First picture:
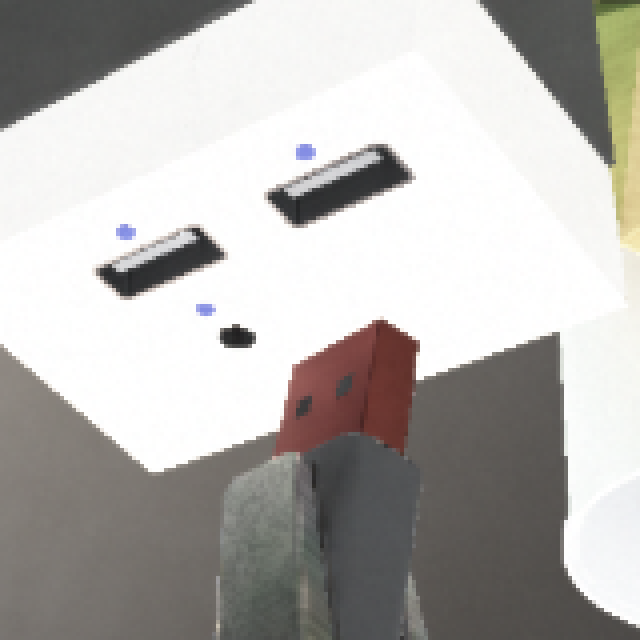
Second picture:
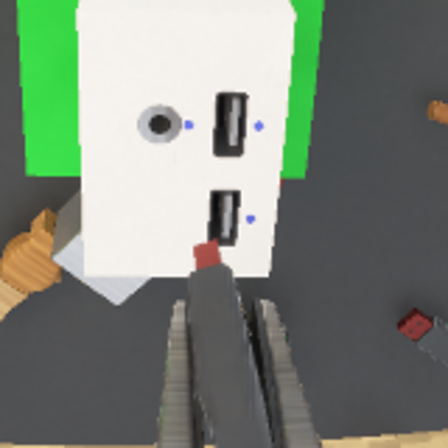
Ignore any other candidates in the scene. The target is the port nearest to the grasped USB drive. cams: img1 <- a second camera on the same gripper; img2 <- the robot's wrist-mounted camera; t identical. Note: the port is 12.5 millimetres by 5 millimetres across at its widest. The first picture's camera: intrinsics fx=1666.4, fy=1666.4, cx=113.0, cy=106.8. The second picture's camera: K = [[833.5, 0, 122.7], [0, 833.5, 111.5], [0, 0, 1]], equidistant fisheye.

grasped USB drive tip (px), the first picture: [355, 352]
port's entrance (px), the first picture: [337, 186]
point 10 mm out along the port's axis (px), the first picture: [335, 269]
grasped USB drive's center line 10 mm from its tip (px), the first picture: [336, 454]
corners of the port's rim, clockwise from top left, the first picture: [265, 194], [381, 143], [412, 177], [295, 226]
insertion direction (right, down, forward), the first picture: [0.12, -0.68, 0.72]
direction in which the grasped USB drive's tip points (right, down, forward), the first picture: [0.24, -0.73, 0.64]
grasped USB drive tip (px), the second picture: [212, 270]
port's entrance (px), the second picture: [223, 218]
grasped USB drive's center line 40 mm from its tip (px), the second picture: [234, 407]
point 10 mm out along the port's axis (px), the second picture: [227, 247]
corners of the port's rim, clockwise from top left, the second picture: [212, 191], [238, 191], [234, 244], [209, 244]
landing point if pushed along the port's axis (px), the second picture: [207, 218]
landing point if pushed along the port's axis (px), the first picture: [357, 207]

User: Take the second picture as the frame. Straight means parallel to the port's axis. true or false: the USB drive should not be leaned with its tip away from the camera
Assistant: true

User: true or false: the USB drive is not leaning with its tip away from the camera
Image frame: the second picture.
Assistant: false

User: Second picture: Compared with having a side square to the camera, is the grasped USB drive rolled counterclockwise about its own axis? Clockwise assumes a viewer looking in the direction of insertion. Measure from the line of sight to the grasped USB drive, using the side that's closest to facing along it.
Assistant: yes

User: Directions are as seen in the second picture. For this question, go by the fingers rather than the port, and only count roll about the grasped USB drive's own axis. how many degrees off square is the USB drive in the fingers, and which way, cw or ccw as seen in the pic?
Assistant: 17° ccw

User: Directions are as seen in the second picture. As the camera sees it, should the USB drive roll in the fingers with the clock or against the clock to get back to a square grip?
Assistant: with the clock

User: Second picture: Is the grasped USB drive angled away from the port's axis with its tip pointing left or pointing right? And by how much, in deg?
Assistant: left, 2°

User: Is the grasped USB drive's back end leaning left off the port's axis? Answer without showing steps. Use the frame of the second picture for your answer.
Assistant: no

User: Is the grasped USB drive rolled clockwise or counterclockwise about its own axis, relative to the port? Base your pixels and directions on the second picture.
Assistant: counterclockwise

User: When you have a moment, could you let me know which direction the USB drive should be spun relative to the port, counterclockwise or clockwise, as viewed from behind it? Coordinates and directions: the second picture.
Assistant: Clockwise

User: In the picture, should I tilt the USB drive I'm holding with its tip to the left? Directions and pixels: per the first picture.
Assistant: Yes

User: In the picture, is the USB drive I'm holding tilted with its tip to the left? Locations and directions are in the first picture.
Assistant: No
